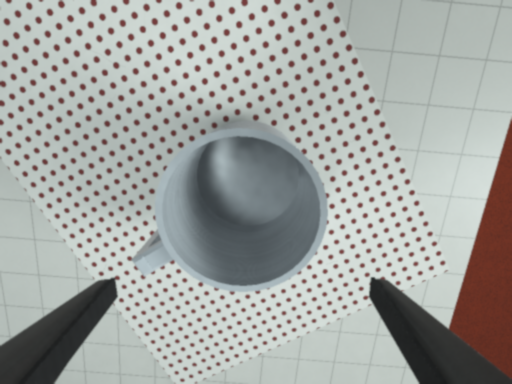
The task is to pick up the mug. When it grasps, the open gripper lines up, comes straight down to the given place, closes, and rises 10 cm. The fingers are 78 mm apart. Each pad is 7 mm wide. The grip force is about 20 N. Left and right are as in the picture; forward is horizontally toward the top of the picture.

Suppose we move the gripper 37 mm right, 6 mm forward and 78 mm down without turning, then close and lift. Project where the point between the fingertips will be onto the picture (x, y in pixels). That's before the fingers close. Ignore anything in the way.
(316, 197)

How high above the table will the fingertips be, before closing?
61 mm

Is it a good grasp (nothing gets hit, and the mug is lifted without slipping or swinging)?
Yes
